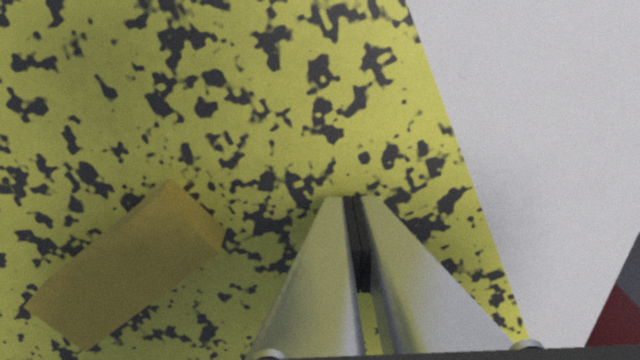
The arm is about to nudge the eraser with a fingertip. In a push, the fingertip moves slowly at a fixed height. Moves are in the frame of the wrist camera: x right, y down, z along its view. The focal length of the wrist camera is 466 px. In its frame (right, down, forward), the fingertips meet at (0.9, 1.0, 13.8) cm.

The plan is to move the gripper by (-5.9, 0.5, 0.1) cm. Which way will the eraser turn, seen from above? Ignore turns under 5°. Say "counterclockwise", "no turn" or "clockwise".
counterclockwise

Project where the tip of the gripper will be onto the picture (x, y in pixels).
(153, 232)

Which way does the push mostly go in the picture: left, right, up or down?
left

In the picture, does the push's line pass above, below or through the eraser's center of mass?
Above it

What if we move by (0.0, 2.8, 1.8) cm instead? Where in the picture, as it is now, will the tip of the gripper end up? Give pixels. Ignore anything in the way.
(347, 292)
